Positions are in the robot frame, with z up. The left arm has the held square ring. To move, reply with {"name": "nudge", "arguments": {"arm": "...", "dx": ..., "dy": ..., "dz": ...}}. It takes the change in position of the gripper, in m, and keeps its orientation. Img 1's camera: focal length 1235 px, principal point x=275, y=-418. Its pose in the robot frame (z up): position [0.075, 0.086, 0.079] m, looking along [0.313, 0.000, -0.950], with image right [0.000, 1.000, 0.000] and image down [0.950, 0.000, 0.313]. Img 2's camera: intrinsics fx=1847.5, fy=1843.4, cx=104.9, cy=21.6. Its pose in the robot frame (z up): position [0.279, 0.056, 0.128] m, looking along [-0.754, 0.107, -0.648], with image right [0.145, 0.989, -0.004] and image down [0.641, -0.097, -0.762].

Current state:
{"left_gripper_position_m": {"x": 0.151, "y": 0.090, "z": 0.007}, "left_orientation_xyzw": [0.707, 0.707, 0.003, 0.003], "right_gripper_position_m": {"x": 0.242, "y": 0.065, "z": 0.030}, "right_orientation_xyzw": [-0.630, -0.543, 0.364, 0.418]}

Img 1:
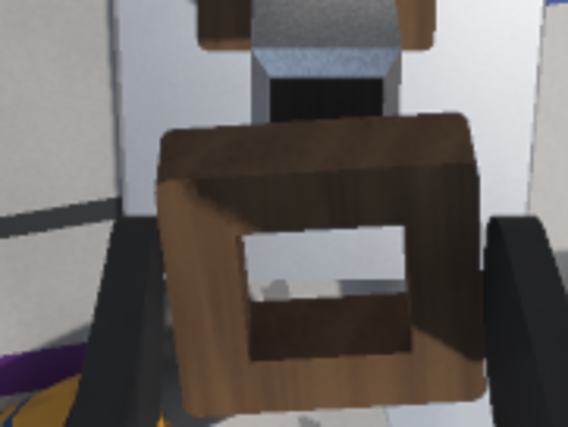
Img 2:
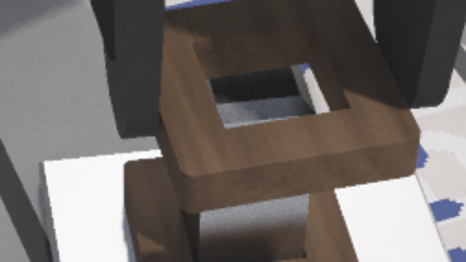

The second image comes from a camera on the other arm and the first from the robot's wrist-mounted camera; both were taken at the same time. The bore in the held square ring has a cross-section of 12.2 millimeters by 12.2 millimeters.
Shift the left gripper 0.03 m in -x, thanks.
{"name": "nudge", "arguments": {"arm": "left", "dx": -0.030, "dy": 0.000, "dz": 0.000}}

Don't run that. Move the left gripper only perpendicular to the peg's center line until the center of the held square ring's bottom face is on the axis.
{"name": "nudge", "arguments": {"arm": "left", "dx": -0.009, "dy": 0.000, "dz": 0.000}}
